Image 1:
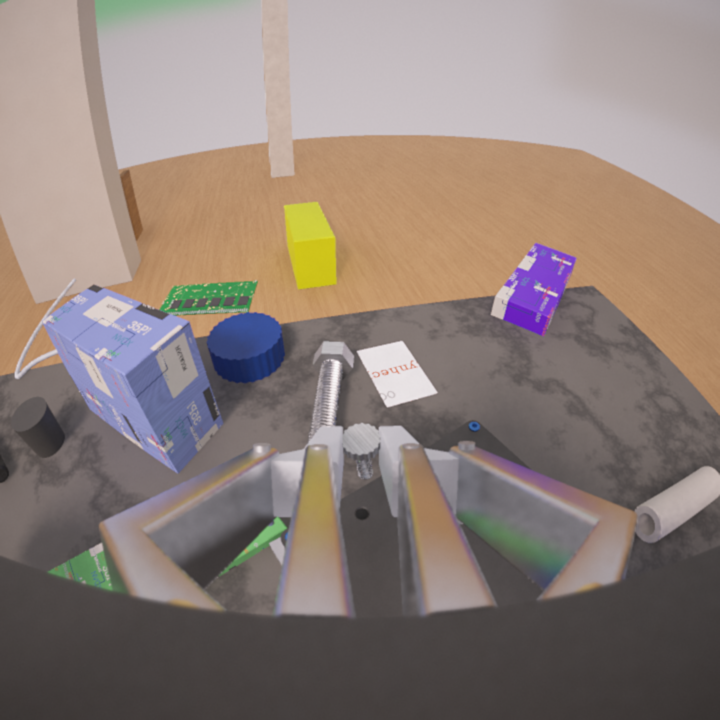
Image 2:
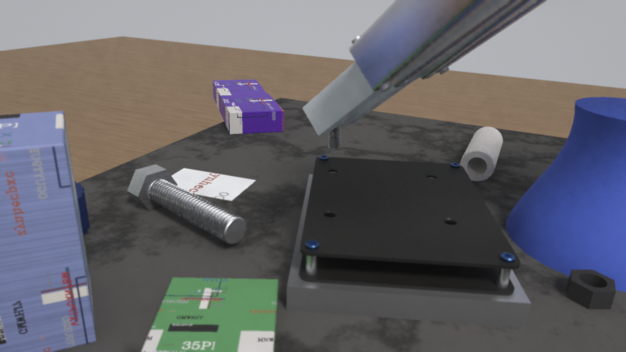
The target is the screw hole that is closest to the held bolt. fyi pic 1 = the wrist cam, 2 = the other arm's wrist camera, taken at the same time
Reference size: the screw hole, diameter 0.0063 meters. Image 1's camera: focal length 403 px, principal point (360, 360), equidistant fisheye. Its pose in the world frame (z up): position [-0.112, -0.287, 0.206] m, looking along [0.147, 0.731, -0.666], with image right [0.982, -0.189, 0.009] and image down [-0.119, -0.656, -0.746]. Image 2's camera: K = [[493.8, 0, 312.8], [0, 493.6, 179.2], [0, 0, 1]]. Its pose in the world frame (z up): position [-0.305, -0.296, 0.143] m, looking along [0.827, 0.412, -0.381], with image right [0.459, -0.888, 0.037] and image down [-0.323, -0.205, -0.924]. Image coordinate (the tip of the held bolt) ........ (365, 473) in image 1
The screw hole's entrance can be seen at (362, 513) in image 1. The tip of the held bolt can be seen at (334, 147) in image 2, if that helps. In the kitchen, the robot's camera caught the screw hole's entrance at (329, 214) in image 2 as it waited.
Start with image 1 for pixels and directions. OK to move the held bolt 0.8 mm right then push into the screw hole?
No. That move goes the wrong way. Tilt the held bolt's tail end 5.1 degrees right, pivoting on its leading end. Shift the held bolt 0.8 mm left. Then guide it straight in.

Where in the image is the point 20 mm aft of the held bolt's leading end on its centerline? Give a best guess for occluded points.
(361, 444)

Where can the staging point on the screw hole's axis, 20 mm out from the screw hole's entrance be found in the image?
(362, 493)

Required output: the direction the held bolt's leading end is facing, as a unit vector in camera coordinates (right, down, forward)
[0.08, 0.74, 0.66]

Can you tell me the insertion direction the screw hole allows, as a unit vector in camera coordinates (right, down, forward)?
[-0.01, 0.75, 0.67]

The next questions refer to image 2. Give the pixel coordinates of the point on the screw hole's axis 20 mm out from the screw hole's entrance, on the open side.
(331, 178)

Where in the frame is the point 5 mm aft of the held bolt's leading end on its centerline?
(334, 137)

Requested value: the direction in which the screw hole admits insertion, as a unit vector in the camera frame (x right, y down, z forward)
[-0.04, 0.92, 0.38]

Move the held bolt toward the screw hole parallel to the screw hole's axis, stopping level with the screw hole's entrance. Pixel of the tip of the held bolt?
(330, 213)

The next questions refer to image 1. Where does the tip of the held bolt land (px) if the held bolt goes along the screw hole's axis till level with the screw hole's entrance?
(363, 513)

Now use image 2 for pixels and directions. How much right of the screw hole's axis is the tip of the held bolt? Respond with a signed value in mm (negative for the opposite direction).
0.4

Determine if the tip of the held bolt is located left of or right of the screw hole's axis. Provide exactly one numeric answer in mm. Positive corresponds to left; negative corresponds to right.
-0.4
